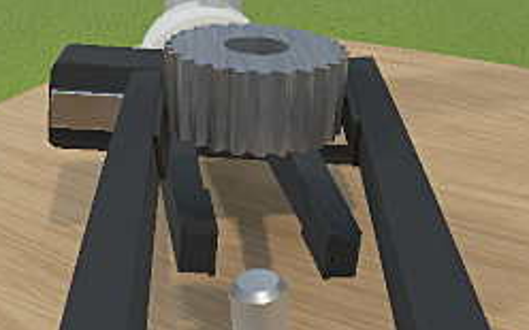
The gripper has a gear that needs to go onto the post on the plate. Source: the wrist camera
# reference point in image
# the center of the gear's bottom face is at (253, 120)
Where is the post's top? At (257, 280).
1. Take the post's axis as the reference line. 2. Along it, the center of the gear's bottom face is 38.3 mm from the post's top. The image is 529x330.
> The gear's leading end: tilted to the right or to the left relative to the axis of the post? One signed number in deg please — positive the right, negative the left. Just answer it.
-6
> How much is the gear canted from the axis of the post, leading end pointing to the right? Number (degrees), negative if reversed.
-6
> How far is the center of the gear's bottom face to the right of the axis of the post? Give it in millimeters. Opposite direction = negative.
2
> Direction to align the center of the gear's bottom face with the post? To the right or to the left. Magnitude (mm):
Left, 2 mm
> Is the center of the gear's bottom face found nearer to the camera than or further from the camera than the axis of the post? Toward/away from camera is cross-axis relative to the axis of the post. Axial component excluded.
Further
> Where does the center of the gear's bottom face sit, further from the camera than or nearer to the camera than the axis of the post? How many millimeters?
Further, 5 mm
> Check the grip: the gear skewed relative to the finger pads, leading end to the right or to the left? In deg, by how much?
Left, 6 deg
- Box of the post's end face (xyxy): [236, 268, 278, 292]
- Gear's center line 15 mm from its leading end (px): (256, 55)
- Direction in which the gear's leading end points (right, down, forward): [-0.06, 0.91, 0.40]
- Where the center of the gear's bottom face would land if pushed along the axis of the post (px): (263, 268)
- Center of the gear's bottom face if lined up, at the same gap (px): (246, 130)
